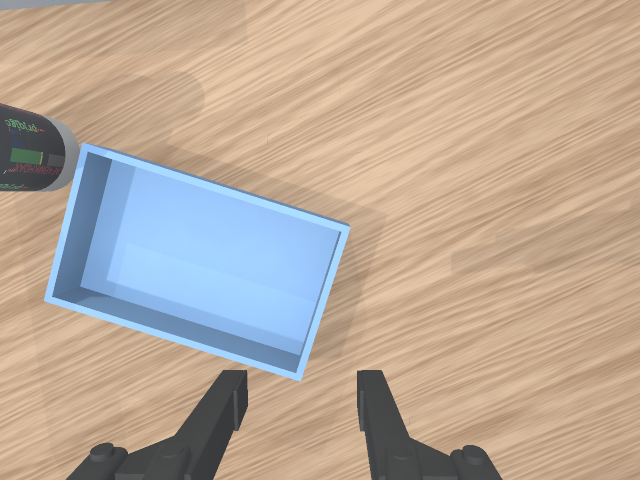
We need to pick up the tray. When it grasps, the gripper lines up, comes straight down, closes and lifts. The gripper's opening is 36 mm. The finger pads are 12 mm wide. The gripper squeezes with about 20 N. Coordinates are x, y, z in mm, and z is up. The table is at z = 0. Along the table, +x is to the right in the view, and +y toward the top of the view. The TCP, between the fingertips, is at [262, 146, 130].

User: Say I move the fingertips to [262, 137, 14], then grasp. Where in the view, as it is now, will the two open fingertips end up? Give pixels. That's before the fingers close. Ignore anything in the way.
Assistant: [286, 315] and [345, 315]

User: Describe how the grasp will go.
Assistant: It's held firmly, and lifts cleanly.

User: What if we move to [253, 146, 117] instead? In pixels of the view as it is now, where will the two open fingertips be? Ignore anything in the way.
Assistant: [229, 371] and [328, 371]

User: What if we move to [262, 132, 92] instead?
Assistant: [267, 379] and [352, 380]

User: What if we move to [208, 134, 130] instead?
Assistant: [88, 420] and [194, 421]

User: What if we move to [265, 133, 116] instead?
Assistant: [264, 406] and [363, 406]
